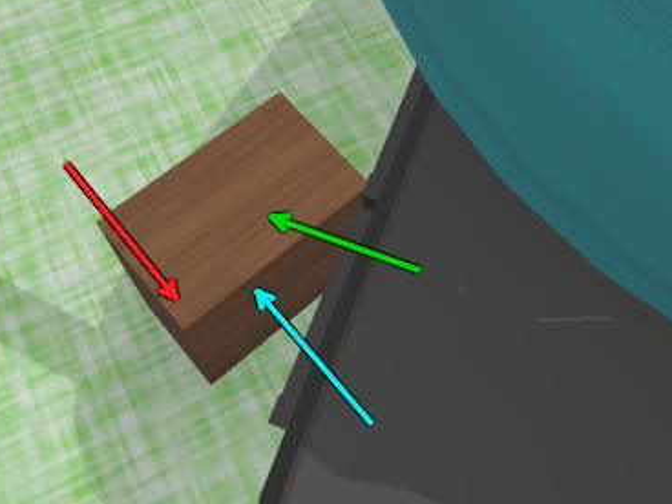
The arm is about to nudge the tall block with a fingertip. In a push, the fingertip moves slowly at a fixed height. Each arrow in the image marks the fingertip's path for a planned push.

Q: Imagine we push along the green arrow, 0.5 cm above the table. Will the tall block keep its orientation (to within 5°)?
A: No.

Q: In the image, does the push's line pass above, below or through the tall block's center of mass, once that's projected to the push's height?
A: Above it

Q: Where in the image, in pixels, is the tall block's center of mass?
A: (241, 254)

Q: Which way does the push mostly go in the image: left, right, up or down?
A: left
